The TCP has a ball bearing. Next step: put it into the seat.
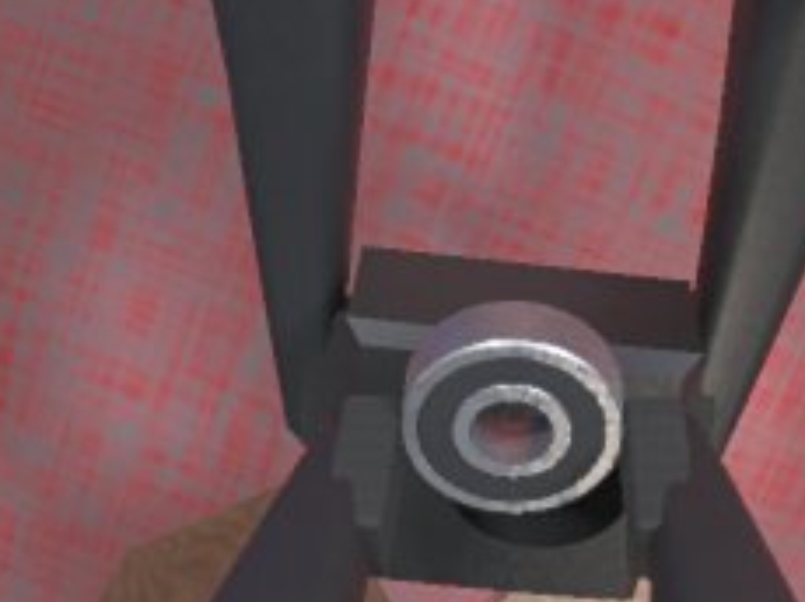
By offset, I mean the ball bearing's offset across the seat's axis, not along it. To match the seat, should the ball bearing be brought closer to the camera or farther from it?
Farther
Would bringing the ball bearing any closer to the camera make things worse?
Yes
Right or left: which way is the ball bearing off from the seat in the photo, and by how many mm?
Left, 3 mm
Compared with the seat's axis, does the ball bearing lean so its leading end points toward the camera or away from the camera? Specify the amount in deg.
away, 2 degrees
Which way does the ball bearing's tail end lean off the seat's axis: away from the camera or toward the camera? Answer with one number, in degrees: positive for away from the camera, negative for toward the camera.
-2
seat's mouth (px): (541, 485)
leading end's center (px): (513, 390)
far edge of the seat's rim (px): (539, 547)
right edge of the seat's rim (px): (634, 486)
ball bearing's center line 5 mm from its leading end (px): (512, 421)
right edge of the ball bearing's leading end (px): (620, 391)
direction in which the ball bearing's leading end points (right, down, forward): [0.04, -0.52, 0.85]
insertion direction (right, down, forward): [0.04, -0.55, 0.83]
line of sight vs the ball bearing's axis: 38 degrees
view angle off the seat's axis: 45 degrees
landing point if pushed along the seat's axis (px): (514, 344)
